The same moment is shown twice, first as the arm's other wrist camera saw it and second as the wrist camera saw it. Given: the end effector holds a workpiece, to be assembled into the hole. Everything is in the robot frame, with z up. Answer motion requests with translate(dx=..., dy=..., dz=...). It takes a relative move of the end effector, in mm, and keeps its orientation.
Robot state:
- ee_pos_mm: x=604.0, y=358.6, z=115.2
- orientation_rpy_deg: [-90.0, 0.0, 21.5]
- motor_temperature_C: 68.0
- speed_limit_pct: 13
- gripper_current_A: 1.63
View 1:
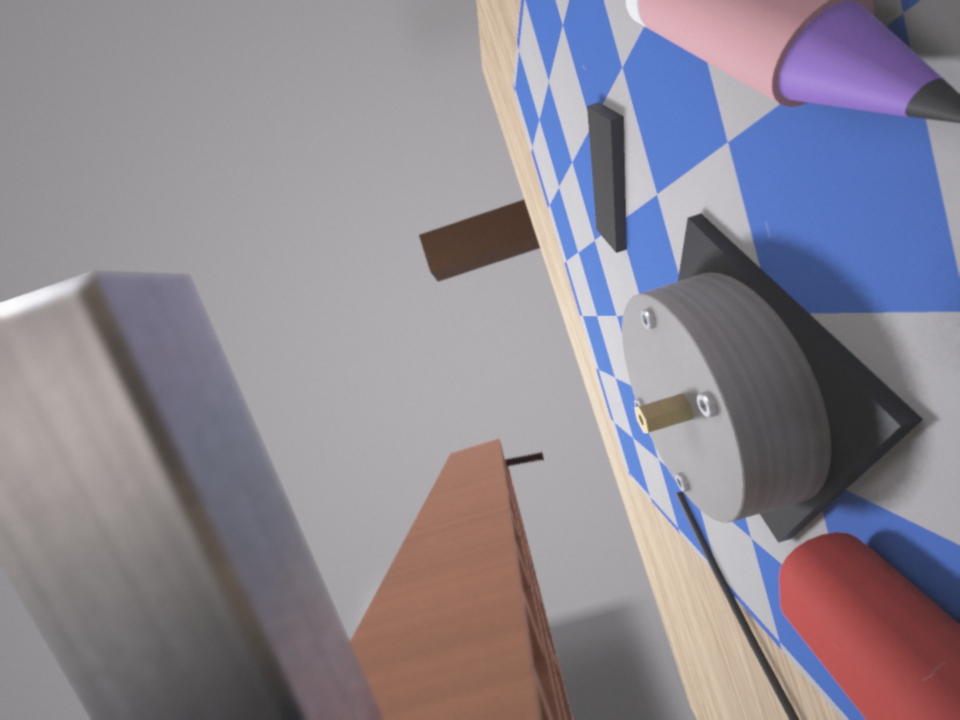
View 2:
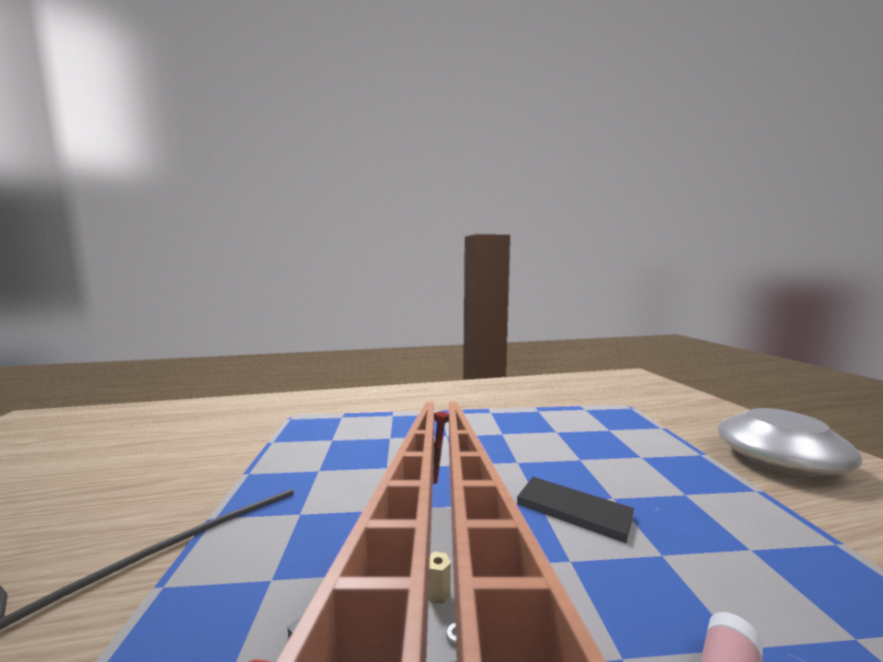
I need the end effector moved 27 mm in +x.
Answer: translate(dx=27.0, dy=0.0, dz=0.0)
